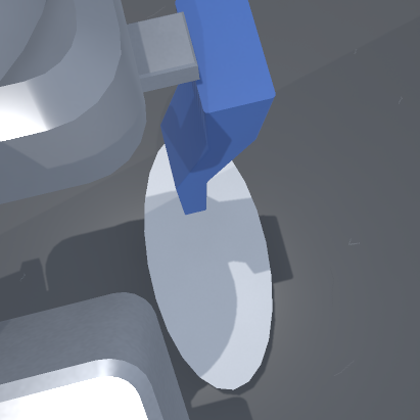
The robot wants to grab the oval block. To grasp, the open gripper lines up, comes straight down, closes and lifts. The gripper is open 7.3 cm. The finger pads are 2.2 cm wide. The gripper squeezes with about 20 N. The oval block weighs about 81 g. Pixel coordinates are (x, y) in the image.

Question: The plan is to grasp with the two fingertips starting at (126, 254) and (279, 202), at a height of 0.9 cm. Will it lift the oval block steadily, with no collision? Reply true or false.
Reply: true
